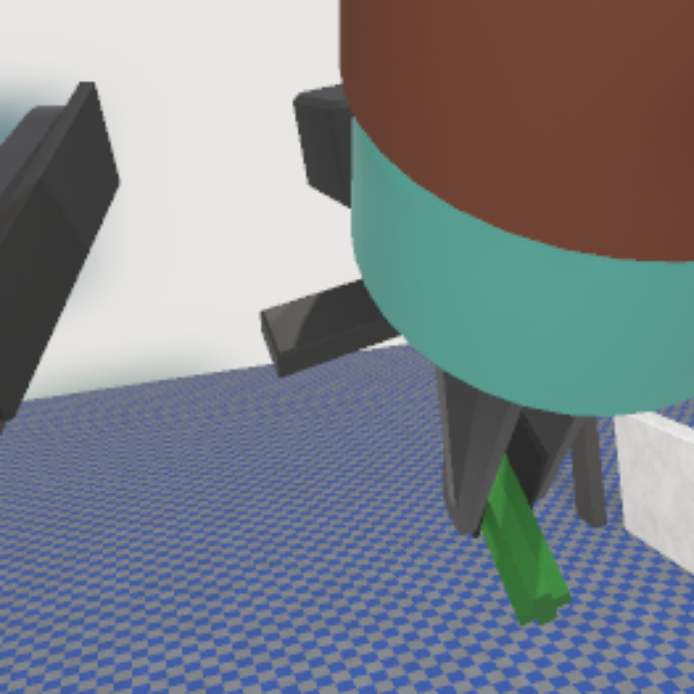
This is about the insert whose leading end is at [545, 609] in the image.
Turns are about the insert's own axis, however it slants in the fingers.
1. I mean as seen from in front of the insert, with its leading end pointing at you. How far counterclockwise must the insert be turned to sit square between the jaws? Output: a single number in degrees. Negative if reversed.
-15
